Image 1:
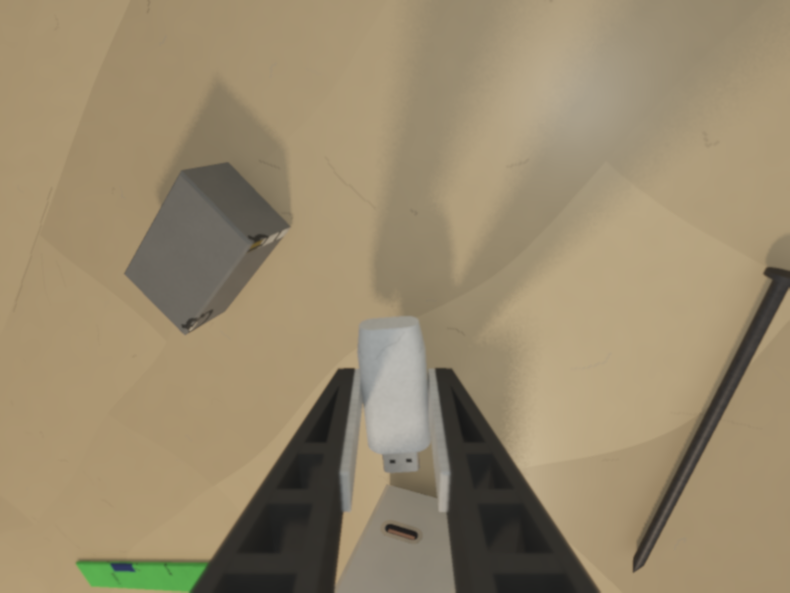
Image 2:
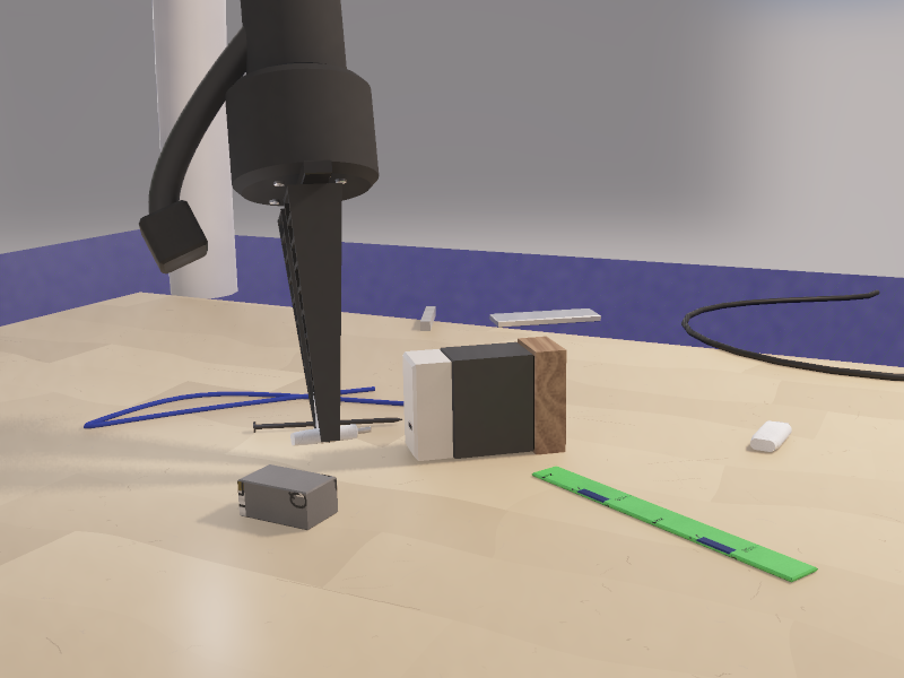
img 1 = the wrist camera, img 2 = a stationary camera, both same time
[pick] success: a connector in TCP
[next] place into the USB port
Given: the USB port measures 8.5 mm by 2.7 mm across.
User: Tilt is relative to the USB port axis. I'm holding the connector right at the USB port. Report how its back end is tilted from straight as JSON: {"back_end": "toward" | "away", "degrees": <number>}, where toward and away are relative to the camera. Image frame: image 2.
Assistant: {"back_end": "toward", "degrees": 4}
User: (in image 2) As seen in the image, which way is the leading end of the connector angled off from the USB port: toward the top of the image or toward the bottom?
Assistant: top
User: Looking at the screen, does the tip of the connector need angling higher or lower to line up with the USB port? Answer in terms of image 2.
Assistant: Lower
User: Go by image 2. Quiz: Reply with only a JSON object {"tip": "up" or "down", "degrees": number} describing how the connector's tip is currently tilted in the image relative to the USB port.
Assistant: {"tip": "up", "degrees": 2}
